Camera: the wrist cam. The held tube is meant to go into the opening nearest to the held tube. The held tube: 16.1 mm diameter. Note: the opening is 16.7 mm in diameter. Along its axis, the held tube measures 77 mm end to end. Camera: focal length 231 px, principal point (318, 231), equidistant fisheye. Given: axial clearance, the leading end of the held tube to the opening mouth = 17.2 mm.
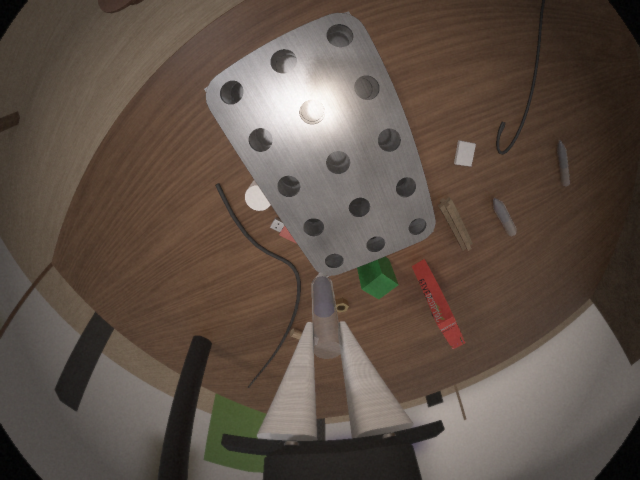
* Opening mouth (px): (334, 261)
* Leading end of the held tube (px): (321, 274)
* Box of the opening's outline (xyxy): [324, 253, 343, 268]
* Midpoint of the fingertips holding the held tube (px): (325, 328)
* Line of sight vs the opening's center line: 41°
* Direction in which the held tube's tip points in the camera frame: [-0.04, -0.39, 0.92]
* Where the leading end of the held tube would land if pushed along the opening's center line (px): (320, 260)
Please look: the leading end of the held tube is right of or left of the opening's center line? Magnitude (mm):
Left, 11.9 mm
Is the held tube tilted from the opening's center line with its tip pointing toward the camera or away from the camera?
Away
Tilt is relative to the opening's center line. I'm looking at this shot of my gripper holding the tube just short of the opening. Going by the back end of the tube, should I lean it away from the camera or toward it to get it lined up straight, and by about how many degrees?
Away from the camera, 10°
